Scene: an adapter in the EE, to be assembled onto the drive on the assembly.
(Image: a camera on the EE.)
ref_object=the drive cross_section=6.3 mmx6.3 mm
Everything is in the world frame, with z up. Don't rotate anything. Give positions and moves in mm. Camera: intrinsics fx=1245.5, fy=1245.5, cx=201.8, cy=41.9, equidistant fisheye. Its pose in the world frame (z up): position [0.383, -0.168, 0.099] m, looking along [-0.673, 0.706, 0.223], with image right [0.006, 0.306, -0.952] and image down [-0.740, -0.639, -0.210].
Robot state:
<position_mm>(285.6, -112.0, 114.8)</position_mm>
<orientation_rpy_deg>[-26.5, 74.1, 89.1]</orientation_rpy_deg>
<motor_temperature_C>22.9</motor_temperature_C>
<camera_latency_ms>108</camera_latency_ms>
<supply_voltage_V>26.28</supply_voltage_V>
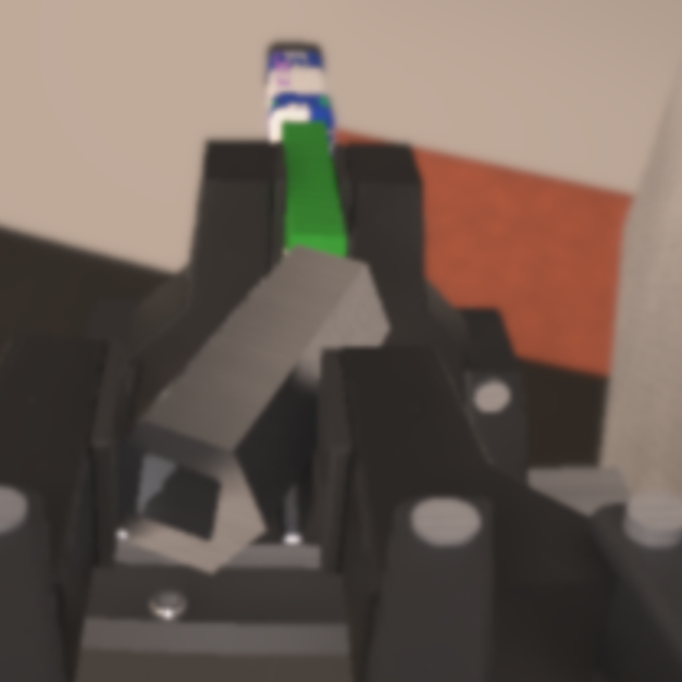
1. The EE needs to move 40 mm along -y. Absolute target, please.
(285.6, -152.0, 114.8)
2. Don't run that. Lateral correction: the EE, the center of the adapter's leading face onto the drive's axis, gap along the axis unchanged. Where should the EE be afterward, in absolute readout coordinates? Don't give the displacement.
(284.3, -112.5, 114.4)
